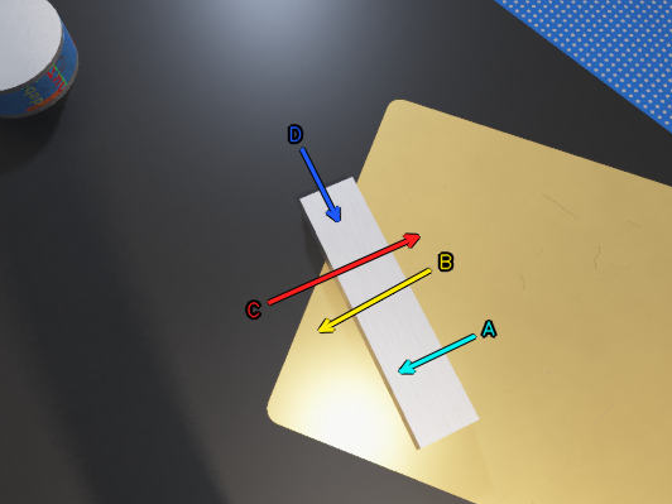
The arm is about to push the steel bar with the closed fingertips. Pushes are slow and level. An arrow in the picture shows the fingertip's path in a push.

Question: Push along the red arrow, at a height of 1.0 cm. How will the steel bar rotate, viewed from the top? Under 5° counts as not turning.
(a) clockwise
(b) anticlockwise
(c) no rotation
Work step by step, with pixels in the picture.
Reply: The push goes from (269, 302) to (417, 236).
In the picture, it goes mostly right.
The center of mass is at (382, 306).
The push's line passes above the center of mass.
Pushing right, above the center of mass, turns it clockwise.
Answer: a
